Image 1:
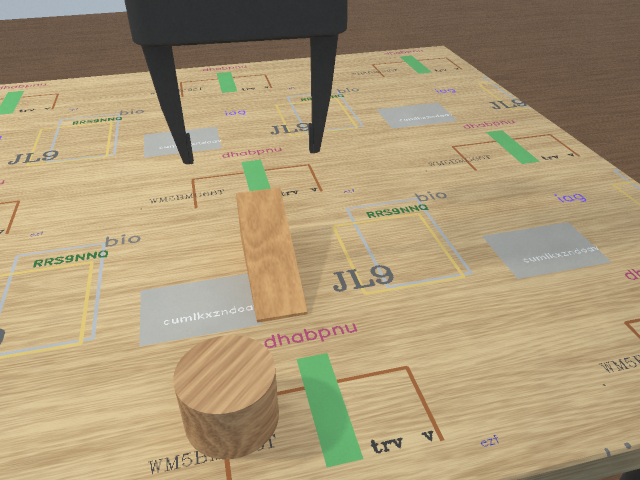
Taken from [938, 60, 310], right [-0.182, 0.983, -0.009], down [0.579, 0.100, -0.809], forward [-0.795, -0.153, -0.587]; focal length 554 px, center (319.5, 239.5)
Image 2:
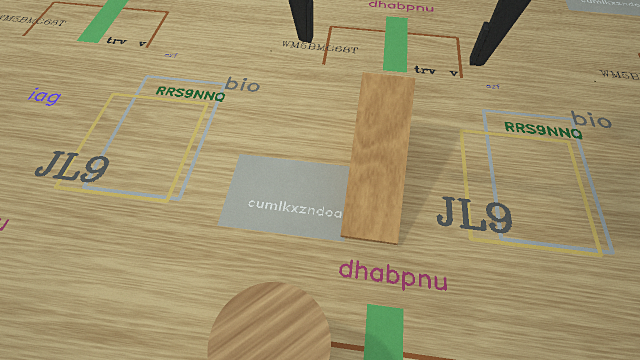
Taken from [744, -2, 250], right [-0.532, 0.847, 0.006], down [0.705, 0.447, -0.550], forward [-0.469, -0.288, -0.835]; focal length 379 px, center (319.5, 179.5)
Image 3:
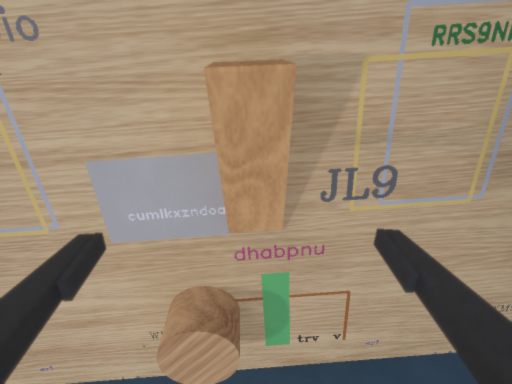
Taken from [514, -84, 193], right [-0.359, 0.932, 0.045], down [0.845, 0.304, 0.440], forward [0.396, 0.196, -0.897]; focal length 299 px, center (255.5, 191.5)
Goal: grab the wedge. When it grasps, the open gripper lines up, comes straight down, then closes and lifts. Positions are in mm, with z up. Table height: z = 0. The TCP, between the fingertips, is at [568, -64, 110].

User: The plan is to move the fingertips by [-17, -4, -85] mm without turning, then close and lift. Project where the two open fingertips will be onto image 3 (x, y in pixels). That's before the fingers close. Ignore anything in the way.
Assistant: [164, 124] and [323, 124]

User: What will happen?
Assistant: It's held firmly, and lifts cleanly.

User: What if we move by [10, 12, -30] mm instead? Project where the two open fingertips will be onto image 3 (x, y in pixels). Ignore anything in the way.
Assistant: [157, 225] and [359, 223]
